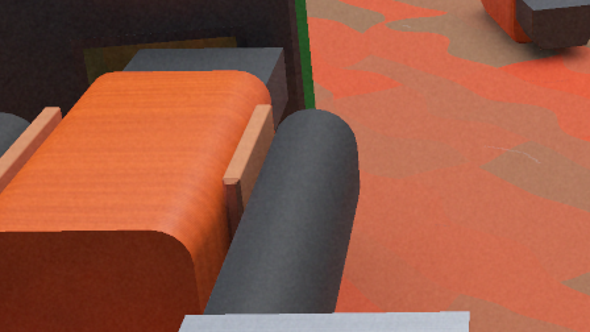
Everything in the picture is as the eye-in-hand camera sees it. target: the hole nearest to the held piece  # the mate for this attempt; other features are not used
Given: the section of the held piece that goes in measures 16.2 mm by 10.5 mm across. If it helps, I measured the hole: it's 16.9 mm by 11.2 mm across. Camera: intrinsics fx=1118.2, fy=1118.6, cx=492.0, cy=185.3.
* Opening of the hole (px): [167, 88]
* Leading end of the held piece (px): [217, 90]
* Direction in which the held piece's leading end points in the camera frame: [-0.01, -0.45, 0.89]
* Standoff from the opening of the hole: 2.8 mm
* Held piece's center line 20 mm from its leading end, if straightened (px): [216, 160]
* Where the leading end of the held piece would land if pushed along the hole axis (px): [217, 82]
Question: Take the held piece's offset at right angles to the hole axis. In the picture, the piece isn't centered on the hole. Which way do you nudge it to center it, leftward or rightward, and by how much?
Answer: Leftward, 5.6 mm
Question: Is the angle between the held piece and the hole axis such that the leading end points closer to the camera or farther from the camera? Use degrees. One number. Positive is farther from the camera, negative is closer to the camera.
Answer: -3
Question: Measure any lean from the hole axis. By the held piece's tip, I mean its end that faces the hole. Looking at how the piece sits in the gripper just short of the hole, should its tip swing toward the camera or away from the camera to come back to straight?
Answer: Its tip should swing 3° away from the camera.
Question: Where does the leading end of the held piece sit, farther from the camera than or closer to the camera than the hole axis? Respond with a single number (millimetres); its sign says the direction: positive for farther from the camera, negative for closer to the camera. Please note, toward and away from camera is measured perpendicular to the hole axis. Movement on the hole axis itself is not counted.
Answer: -1.3
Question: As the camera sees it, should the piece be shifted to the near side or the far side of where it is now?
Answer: the far side
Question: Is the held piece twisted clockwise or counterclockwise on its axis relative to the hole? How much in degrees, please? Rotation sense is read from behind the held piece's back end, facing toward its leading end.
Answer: 1 deg clockwise
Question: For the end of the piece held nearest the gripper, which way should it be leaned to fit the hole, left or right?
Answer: right
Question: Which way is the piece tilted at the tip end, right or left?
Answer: Right
